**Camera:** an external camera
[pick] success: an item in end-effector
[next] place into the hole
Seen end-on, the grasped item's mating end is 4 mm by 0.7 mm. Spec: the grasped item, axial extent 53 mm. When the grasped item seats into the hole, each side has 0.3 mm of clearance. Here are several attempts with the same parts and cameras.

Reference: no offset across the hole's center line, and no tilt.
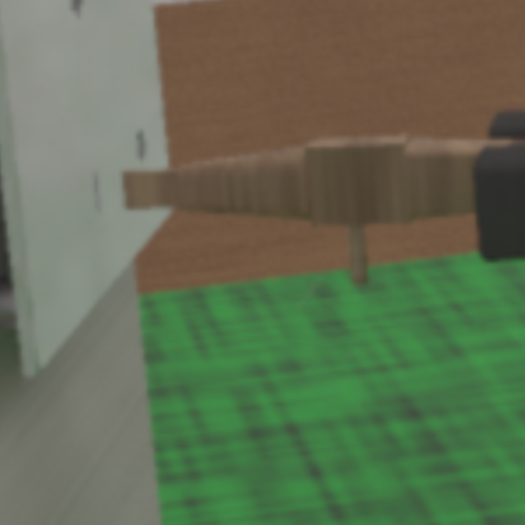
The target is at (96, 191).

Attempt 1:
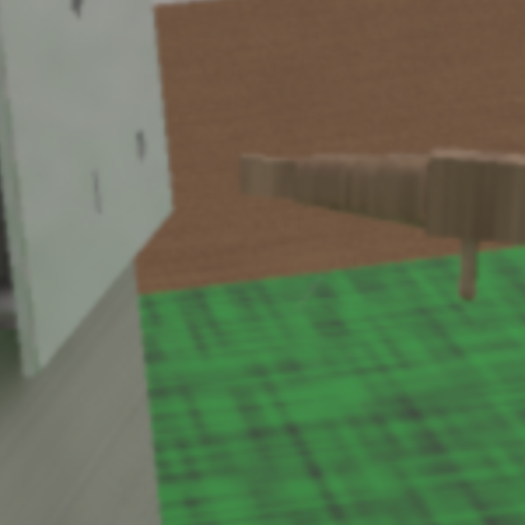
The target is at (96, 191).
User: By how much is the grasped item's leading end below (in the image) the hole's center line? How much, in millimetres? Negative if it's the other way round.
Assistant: -1.1

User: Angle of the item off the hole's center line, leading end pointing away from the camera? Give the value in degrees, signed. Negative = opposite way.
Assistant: 2.2

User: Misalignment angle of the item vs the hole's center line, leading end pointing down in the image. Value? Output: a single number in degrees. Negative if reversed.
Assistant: -7.2

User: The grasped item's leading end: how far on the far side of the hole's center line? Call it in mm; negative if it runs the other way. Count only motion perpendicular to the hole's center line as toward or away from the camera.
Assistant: 0.5

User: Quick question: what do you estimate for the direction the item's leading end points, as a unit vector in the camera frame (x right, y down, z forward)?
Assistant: [-0.95, -0.08, 0.29]

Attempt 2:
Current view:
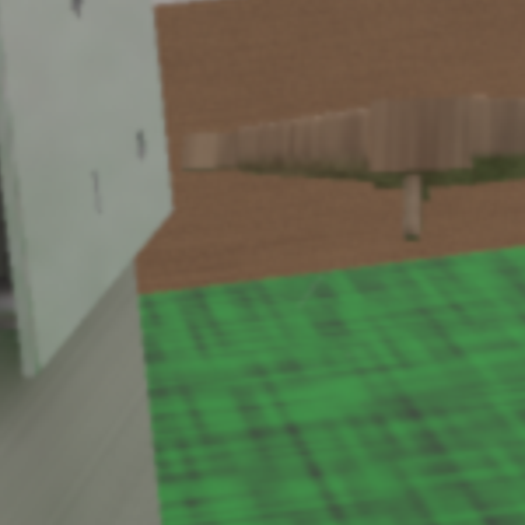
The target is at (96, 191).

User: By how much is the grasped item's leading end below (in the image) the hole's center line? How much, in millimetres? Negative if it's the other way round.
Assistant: -3.5

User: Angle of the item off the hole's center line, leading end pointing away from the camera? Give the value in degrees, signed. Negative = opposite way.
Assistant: 0.0

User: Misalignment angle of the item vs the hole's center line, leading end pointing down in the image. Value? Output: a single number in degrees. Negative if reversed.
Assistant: 0.0

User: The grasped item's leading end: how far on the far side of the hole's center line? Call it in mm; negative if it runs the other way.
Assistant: -0.6

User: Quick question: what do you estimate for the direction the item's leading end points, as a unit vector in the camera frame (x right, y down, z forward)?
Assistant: [-0.97, 0.05, 0.25]

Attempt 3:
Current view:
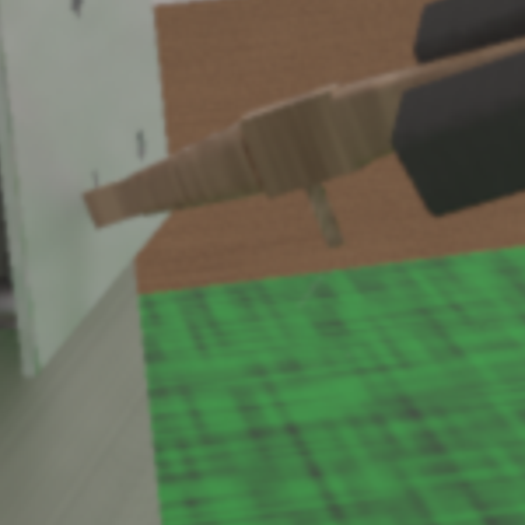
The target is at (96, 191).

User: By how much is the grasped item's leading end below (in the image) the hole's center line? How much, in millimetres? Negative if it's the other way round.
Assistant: 1.9

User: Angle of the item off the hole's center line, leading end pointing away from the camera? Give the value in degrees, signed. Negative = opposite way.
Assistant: 12.8

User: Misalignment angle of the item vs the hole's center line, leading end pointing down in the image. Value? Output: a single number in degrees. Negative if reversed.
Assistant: 14.1

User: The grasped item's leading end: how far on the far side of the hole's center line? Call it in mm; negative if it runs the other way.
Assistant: -5.7

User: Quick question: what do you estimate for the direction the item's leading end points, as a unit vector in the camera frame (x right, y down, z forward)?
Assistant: [-0.85, 0.29, 0.44]

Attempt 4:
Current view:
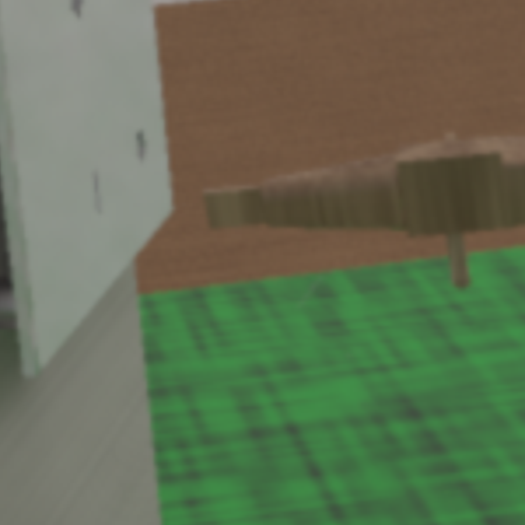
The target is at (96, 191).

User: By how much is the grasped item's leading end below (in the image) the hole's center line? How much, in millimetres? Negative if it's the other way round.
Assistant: 2.2

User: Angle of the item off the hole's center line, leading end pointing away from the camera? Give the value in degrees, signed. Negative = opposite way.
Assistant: -0.1

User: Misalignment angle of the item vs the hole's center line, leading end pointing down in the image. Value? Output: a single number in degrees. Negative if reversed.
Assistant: 3.0

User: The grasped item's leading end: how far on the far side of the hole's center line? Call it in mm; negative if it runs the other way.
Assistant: -8.5

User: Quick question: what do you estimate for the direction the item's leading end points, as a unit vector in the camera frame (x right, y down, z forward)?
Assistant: [-0.96, 0.10, 0.25]

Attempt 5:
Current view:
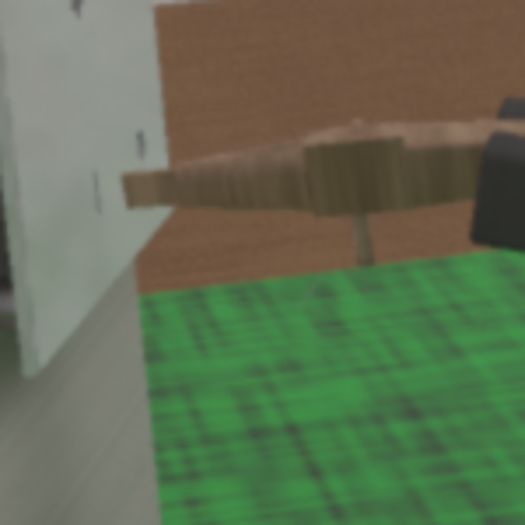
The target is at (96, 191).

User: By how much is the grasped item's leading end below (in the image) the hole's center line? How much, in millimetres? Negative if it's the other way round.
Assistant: 0.0

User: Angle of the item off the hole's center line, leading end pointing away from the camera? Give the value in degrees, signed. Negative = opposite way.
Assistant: -1.1

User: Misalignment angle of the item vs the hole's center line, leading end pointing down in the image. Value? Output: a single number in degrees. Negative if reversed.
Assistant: 2.7

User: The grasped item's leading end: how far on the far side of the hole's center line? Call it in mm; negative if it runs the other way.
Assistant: 0.0

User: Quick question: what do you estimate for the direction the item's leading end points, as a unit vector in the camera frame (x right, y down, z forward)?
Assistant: [-0.97, 0.09, 0.23]

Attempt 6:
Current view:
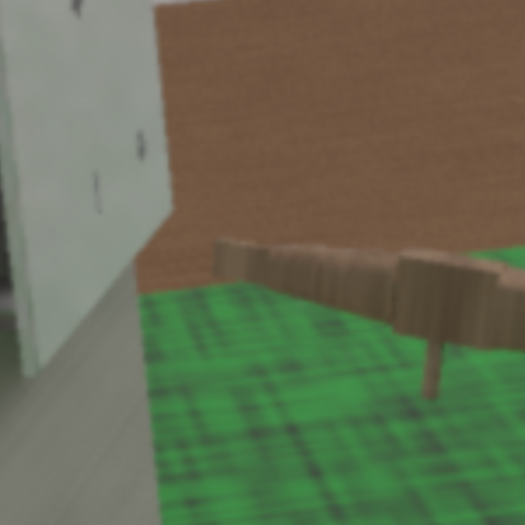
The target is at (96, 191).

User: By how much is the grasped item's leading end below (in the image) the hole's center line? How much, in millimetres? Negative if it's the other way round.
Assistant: 7.1

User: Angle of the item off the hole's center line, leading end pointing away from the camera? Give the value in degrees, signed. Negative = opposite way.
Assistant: 3.5

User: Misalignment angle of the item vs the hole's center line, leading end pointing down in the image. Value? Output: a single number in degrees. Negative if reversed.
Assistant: -11.3

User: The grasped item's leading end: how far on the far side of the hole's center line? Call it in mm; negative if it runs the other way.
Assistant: 1.5

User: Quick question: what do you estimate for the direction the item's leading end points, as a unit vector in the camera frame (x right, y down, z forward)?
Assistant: [-0.94, -0.15, 0.31]

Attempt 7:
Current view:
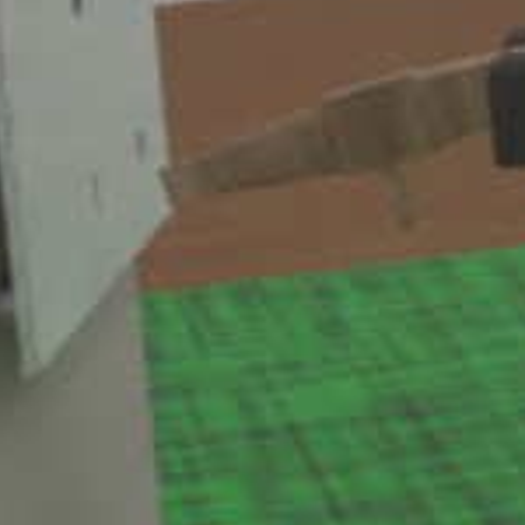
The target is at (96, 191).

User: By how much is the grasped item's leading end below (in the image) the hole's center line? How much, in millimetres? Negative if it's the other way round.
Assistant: -0.1

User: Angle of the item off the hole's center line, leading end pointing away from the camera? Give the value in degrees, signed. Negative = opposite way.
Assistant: 10.6

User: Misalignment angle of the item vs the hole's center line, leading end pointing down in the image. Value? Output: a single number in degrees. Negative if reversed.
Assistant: 13.1

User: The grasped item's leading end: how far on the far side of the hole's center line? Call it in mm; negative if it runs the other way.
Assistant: 2.7

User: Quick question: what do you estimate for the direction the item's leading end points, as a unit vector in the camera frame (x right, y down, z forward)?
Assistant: [-0.87, 0.27, 0.41]
